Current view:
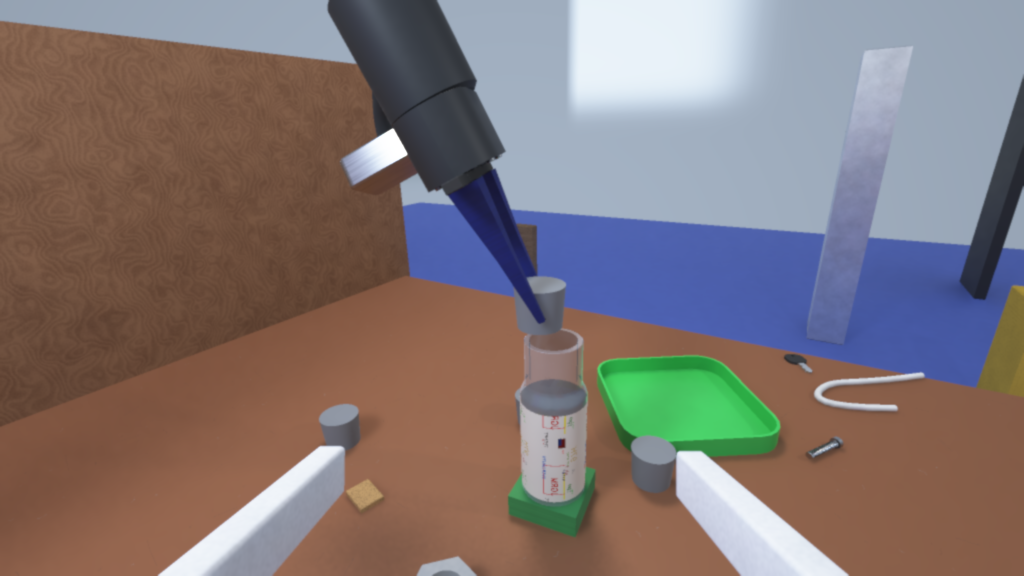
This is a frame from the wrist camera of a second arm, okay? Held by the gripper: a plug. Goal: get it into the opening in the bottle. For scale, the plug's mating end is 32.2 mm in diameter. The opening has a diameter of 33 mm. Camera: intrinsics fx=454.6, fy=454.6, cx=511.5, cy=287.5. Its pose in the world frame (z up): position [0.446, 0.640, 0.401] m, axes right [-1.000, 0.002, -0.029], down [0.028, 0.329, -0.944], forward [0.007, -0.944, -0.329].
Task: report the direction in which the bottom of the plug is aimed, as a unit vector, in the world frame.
[0.00, 0.00, -1.00]
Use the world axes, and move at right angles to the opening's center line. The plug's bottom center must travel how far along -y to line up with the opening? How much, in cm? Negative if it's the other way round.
-0.13
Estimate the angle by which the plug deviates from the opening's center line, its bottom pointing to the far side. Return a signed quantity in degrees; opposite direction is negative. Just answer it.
0
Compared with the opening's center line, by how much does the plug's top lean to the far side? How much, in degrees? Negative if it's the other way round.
0
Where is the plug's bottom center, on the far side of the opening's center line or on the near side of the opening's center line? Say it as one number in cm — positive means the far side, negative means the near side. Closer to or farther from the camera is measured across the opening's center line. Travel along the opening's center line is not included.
0.06
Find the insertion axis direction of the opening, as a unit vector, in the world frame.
[0.00, 0.00, -1.00]
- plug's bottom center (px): (539, 325)
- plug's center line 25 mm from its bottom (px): (539, 290)
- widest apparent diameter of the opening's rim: 49 px
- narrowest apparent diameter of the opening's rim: 21 px
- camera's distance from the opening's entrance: 30.9 cm
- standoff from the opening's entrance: 0.99 cm
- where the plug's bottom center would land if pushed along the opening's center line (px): (540, 339)
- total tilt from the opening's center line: 0°
